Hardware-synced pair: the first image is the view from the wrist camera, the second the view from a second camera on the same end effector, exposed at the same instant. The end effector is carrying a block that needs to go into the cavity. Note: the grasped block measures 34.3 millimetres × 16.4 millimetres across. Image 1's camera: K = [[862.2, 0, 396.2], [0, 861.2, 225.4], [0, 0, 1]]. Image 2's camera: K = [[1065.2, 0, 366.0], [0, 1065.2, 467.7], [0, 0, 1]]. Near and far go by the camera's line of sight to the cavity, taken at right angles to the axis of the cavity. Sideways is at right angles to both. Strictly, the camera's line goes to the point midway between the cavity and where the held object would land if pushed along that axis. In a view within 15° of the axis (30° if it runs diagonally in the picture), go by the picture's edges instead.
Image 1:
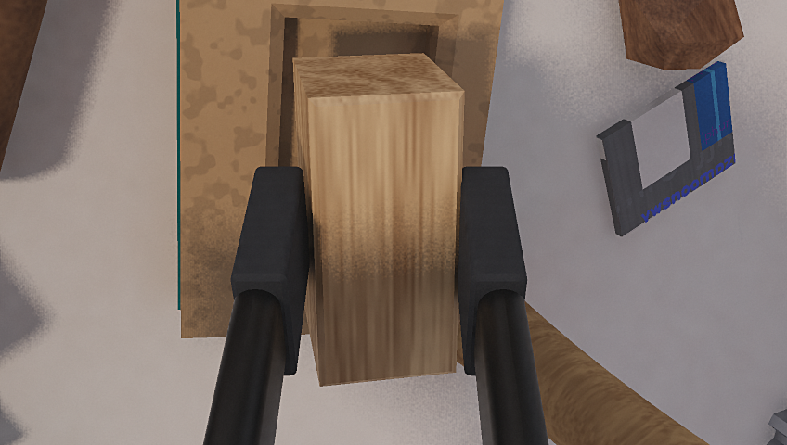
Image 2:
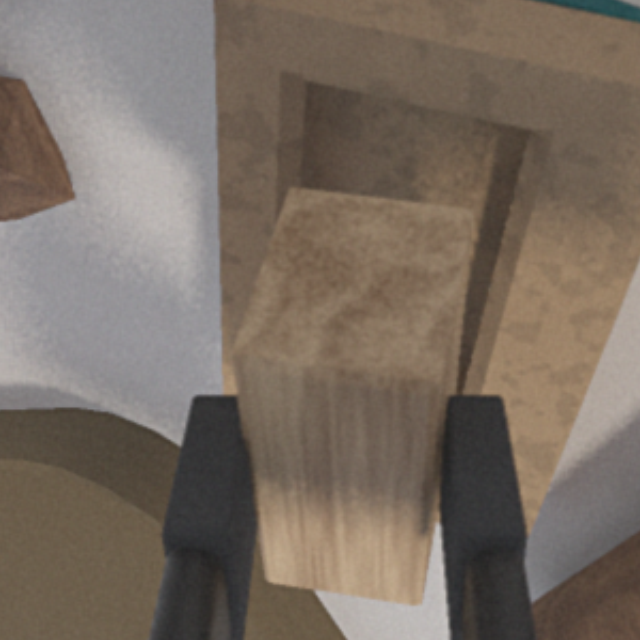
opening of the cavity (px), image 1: [355, 164]
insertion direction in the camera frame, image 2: [0.22, -0.77, 0.59]
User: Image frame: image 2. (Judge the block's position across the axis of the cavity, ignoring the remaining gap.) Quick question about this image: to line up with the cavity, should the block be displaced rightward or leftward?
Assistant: It should be displaced leftward.
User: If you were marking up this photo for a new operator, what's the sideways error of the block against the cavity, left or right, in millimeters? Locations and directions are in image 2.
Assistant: Right, 0.7 mm
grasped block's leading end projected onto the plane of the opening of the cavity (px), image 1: [350, 164]
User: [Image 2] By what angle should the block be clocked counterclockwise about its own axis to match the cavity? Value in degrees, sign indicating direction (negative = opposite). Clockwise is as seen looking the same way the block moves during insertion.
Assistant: -5
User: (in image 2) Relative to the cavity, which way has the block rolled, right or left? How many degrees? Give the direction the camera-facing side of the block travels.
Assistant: 5° left
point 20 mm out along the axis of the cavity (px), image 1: [385, 219]
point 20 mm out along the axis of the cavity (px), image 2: [344, 417]
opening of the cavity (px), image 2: [389, 275]
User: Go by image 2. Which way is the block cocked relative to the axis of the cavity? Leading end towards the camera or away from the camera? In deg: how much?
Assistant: 1° towards
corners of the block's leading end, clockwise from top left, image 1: [298, 62], [416, 57], [414, 289], [309, 298]
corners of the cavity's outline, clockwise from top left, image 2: [300, 92], [527, 142], [457, 415], [286, 375]
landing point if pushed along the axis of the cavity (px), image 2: [396, 277]
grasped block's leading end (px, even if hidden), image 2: [380, 328]
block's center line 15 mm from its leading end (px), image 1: [379, 226]
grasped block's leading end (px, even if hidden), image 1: [360, 183]
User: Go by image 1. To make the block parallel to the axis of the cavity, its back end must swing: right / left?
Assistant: right
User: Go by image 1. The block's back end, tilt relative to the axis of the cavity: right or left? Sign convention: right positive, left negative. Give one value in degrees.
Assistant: -2
